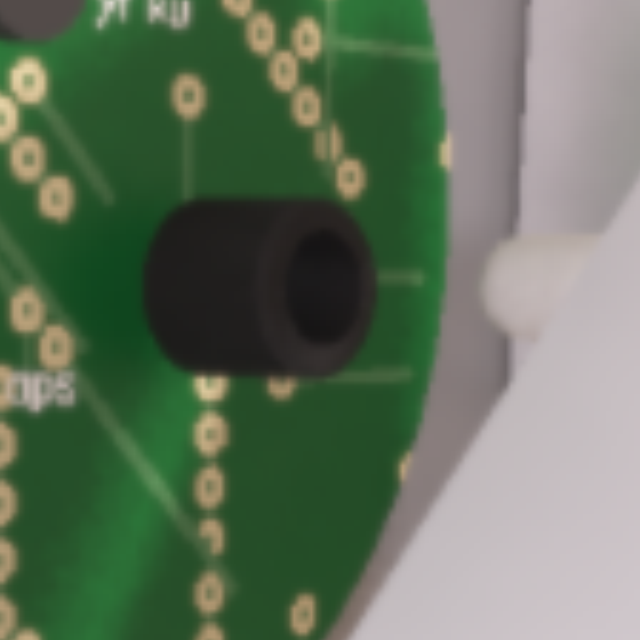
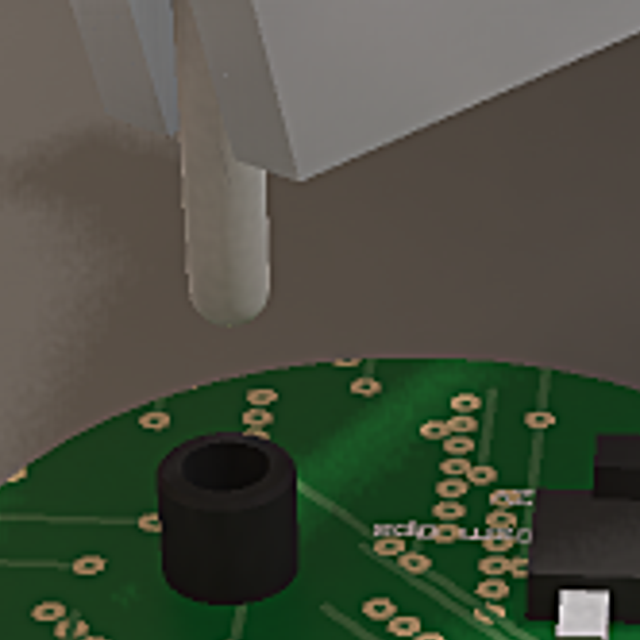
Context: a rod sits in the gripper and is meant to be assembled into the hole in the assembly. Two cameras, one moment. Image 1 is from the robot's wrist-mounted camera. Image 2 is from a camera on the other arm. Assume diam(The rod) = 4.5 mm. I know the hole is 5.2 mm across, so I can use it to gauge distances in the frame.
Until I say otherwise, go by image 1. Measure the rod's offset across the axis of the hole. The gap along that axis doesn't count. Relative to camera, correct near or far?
Far
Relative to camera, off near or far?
Near
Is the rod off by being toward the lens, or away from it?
Toward the lens, 1 mm.
